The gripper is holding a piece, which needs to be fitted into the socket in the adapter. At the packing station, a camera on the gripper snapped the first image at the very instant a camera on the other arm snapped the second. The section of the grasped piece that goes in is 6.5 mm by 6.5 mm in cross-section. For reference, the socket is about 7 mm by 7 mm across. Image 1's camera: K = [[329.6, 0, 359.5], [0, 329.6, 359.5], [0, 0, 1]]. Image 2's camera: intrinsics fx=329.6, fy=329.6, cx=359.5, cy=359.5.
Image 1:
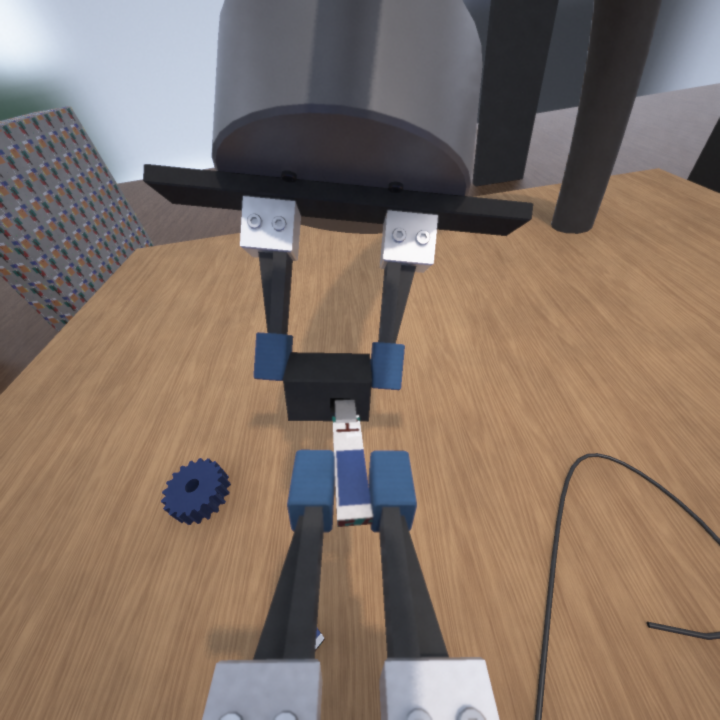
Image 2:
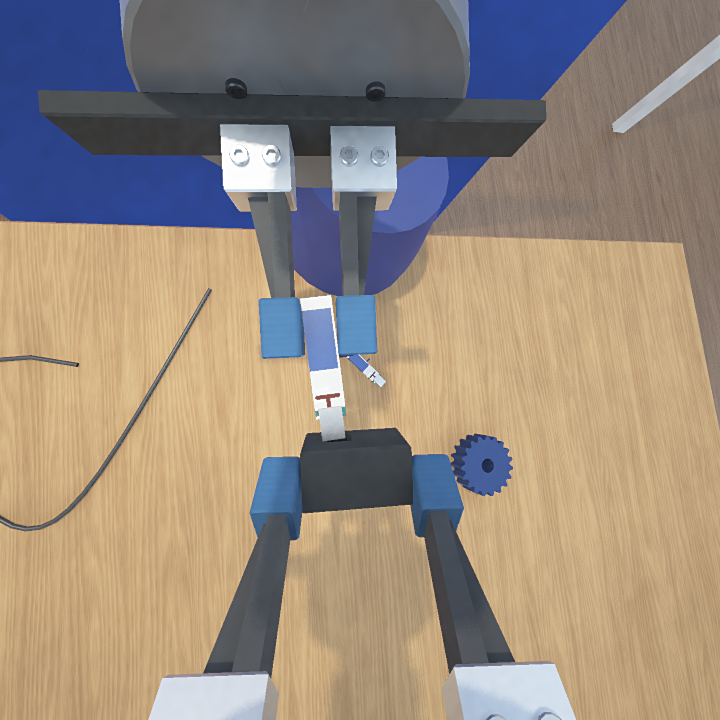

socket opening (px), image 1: (340, 405)
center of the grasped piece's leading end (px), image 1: (344, 406)
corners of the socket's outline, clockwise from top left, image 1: (329, 398), (350, 398), (350, 413), (330, 412)
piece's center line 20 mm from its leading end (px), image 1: (348, 454)
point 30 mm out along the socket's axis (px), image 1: (336, 482)
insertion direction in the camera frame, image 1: [-0.02, -0.59, 0.81]
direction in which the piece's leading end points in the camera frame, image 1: [-0.10, -0.59, 0.80]
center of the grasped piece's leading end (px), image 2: (334, 436)
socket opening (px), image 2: (339, 437)
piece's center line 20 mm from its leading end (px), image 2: (325, 368)
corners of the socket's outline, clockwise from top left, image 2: (327, 435), (350, 434), (351, 440), (327, 442)
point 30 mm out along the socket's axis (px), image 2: (334, 334)
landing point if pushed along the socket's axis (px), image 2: (334, 438)
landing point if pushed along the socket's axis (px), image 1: (344, 405)
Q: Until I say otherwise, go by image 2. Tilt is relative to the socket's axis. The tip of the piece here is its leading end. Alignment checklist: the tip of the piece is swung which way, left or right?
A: right
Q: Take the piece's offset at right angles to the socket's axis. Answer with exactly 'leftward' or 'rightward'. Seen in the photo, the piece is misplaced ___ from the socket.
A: leftward
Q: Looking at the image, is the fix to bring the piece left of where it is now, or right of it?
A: The fix is to bring it right.
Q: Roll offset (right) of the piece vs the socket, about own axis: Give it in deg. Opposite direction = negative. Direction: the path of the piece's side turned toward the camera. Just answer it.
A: 0
